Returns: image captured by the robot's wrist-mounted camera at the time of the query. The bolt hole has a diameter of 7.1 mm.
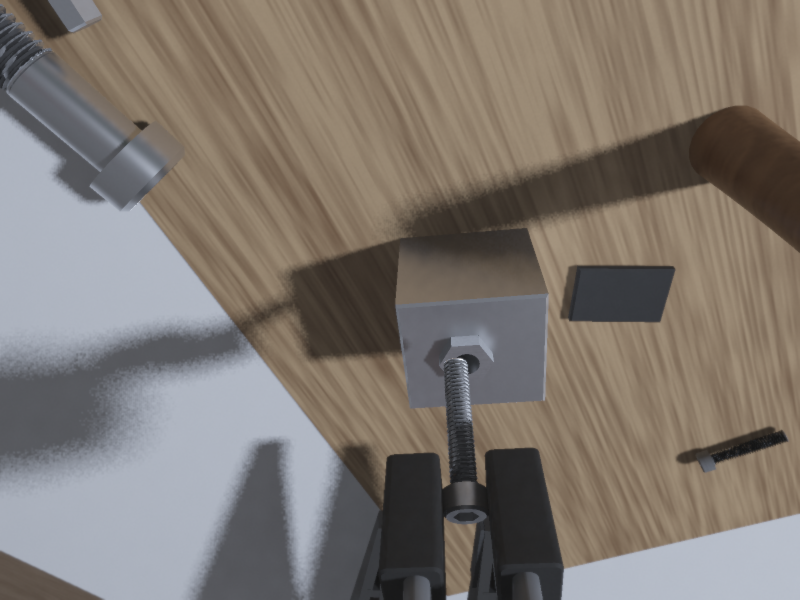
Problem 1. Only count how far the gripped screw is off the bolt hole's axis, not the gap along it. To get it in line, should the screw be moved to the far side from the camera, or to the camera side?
To the far side from the camera, 8.8 mm.

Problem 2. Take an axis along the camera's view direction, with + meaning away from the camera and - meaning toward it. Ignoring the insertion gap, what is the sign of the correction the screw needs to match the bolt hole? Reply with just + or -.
+

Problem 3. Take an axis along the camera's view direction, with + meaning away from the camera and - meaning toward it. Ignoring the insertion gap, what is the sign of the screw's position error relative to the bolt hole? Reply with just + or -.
-

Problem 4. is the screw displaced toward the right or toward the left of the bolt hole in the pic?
toward the left

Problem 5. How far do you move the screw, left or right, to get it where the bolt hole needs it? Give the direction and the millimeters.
2.8 mm right

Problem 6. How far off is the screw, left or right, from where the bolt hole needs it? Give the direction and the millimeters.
2.8 mm left

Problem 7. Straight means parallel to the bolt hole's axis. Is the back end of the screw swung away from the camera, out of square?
Yes

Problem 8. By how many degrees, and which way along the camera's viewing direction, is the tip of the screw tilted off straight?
15° toward the camera

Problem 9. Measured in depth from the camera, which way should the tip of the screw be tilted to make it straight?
Away from the camera
